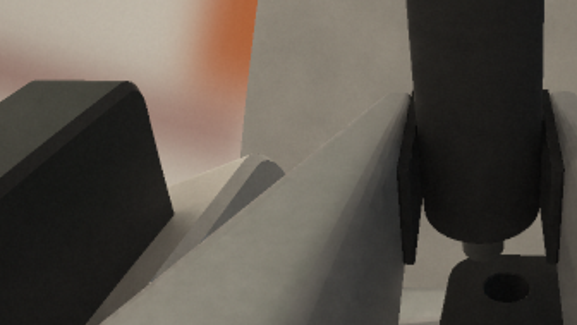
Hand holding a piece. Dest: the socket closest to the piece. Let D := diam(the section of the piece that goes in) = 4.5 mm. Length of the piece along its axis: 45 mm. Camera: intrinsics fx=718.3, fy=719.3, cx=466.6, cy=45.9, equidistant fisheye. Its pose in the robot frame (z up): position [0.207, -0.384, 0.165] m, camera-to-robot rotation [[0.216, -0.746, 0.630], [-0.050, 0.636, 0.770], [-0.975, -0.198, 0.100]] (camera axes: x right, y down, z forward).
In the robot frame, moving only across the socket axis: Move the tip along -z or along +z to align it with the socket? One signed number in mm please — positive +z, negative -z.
-2.6
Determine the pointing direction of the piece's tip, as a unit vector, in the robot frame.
[-0.36, 0.92, -0.16]
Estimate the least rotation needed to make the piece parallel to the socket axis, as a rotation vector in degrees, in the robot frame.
[0, 1, 8]
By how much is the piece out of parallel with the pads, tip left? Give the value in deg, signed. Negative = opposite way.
-1
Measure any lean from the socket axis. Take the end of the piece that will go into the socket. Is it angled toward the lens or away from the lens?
Away from the lens
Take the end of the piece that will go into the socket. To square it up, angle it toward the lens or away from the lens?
Toward the lens
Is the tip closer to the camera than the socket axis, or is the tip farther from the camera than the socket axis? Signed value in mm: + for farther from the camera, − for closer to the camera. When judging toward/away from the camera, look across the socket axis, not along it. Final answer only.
0.4
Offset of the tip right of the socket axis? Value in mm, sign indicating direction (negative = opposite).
-2.6
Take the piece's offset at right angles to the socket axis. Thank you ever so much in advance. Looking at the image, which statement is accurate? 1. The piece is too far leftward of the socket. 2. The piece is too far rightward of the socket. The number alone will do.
1
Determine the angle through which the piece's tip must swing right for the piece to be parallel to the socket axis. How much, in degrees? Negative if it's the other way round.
-1
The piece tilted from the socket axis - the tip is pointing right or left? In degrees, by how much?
right, 1°
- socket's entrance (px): [506, 286]
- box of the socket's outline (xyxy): [483, 273, 529, 301]
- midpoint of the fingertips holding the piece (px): [480, 132]
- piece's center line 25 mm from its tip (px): [476, 41]
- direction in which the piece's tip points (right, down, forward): [0.04, 0.88, 0.47]
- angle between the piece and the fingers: 84°
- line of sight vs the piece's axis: 46°
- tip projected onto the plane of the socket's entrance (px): [483, 284]
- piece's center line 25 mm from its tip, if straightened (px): [483, 26]
